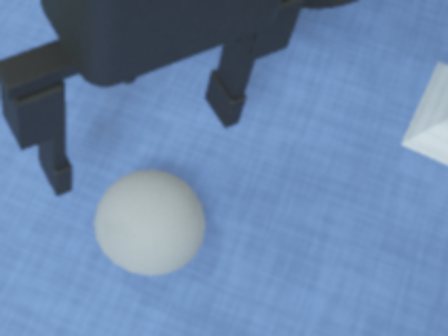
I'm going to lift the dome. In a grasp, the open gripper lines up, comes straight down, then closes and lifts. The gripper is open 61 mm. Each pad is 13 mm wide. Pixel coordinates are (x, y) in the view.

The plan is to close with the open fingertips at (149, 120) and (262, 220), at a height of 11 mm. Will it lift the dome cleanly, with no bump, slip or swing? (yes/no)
no
